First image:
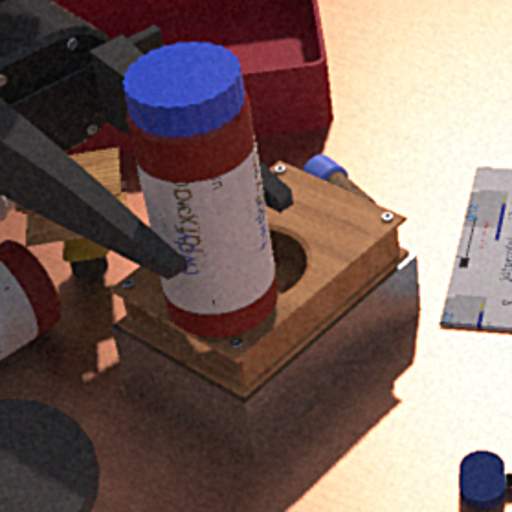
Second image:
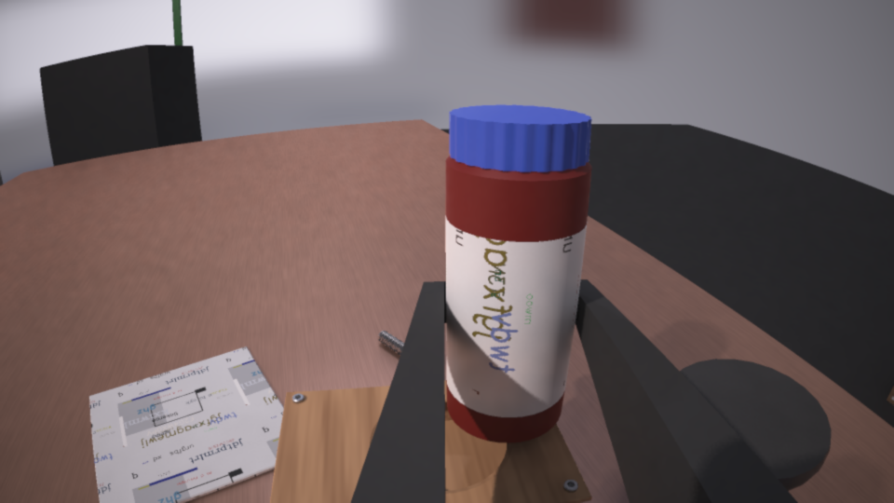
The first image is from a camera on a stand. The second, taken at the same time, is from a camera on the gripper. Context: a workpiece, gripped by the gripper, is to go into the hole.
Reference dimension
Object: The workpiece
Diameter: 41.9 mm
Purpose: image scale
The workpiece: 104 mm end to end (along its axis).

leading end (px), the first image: (223, 302)
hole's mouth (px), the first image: (249, 263)
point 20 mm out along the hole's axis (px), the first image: (243, 223)
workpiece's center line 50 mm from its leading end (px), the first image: (204, 199)
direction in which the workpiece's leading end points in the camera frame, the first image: [0.11, 0.80, 0.59]
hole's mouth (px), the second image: (441, 439)
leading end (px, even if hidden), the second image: (504, 406)
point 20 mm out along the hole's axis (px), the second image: (440, 395)
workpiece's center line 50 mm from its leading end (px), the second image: (512, 285)
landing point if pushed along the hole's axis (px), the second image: (503, 412)
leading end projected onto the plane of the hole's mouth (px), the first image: (224, 308)

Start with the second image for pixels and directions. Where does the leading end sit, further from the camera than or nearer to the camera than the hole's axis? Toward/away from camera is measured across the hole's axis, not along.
further

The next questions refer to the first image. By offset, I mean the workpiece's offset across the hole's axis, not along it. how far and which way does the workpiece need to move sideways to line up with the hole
12.4 mm right

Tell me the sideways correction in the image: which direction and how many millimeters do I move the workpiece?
Right, 12.4 mm
